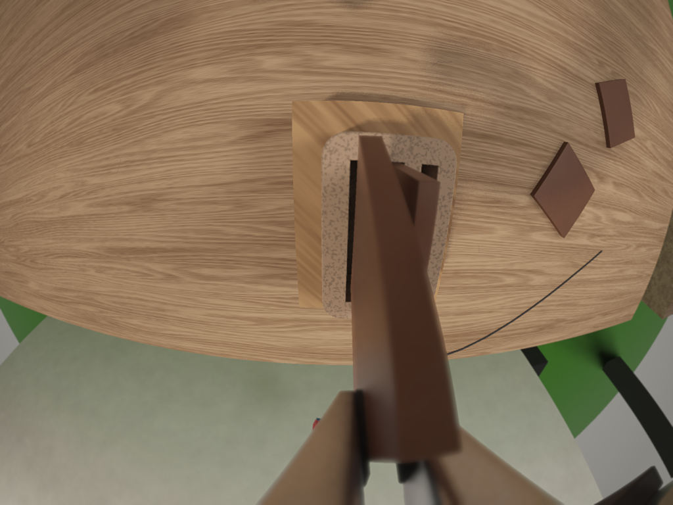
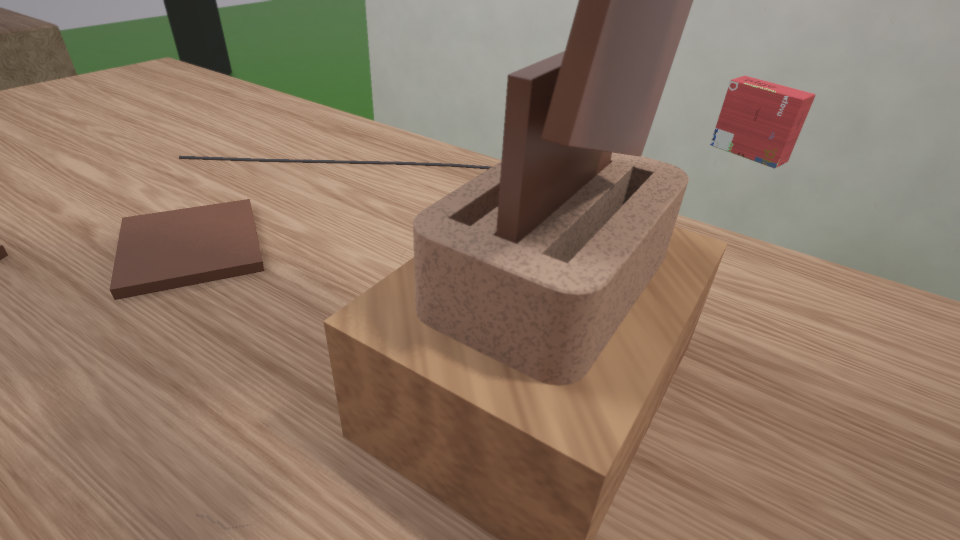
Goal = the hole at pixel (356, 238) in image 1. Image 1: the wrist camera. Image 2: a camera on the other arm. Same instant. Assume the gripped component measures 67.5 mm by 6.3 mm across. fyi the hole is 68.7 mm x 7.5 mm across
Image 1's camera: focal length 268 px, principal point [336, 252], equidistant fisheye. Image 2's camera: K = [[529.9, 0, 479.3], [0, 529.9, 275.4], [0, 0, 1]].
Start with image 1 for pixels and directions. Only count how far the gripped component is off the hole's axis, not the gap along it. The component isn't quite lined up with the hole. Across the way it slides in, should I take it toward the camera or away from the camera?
away
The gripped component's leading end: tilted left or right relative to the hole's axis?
Right
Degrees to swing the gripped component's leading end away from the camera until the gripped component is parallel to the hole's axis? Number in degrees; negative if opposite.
20
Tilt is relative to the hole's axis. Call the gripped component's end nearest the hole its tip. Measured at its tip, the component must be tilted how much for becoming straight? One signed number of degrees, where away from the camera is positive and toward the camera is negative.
+20°
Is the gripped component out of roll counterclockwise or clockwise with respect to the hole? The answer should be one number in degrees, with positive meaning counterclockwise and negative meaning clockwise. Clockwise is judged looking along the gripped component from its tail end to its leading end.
1
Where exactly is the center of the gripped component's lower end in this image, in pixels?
[363, 228]
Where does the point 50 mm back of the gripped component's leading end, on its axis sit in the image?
[375, 370]
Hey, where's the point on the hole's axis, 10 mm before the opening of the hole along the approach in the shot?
[357, 247]
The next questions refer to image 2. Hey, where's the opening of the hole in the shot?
[605, 207]
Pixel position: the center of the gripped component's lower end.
[601, 149]
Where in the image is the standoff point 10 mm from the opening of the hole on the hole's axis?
[611, 176]
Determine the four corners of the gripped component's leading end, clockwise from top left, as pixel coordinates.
[540, 138], [622, 151], [641, 156], [568, 146]
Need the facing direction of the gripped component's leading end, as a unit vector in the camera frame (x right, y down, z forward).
[-0.24, 0.92, 0.31]
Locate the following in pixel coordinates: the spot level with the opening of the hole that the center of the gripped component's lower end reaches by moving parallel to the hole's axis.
[586, 224]
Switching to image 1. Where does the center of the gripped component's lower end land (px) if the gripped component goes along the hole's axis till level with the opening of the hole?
[358, 210]
